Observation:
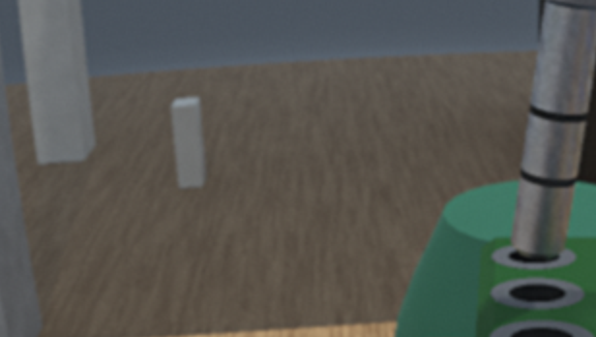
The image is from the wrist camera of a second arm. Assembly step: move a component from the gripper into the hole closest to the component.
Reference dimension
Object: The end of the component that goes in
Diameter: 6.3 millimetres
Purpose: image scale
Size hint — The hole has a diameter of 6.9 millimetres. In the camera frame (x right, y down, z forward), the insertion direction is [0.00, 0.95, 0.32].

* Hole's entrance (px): (537, 293)
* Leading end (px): (536, 252)
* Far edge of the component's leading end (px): (536, 245)
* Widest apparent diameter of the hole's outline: 57 px
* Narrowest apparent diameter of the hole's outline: 19 px
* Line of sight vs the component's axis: 69.1°
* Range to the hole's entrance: 12.9 cm
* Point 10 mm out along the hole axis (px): (538, 211)
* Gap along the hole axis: 6 mm
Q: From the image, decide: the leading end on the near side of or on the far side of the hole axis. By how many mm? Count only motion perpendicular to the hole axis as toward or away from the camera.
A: Near side, 1 mm
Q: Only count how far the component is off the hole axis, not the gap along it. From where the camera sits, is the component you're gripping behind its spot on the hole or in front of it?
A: In front
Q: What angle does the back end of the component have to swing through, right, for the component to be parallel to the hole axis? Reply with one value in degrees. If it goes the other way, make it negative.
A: -7.7
